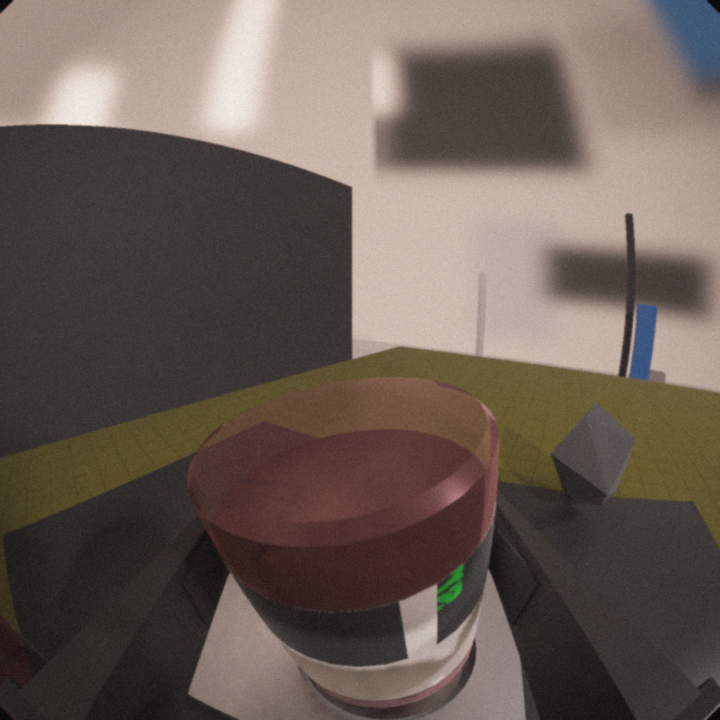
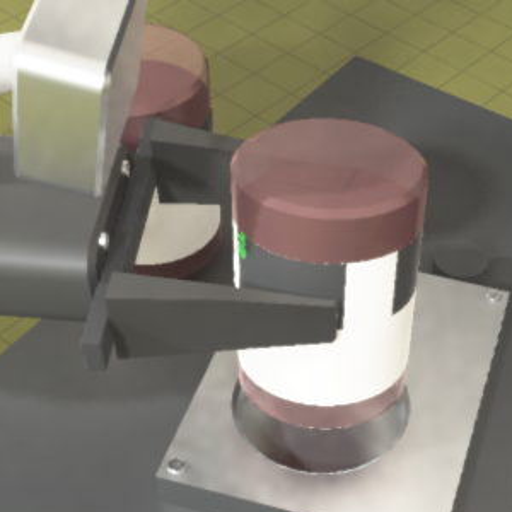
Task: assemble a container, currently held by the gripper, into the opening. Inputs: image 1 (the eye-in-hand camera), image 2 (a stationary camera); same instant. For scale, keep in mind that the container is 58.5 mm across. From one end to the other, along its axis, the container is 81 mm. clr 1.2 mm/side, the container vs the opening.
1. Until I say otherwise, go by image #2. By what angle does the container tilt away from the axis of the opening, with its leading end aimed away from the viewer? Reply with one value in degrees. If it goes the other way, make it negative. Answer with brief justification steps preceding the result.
Leading end at (322, 377)
50 mm back along its center line: (326, 253)
If it were straight, that would be at (325, 269)
The difference has a component of 17.1 px away from the viewer
At about 2.18 px/mm, that's 17.1 / 2.18 = 7.8 mm
Its upper end leans asin(7.8 / 50) = 9° that way, so its leading end points toward the viewer
So: -9
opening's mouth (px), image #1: (387, 645)
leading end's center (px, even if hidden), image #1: (384, 632)
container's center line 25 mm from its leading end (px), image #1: (375, 596)
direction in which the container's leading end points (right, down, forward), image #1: [0.16, 0.96, 0.22]
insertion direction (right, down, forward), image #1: [0.00, 0.98, 0.22]
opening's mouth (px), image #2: (321, 402)
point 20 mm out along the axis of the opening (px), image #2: (322, 364)
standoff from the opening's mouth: 11.8 mm
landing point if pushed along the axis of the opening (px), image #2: (321, 399)
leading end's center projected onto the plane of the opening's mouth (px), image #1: (382, 645)
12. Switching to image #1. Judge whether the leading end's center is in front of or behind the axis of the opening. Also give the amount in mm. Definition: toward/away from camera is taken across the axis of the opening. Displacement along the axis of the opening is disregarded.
0.3 mm in front
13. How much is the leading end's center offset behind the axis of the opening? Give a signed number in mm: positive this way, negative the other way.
-0.3
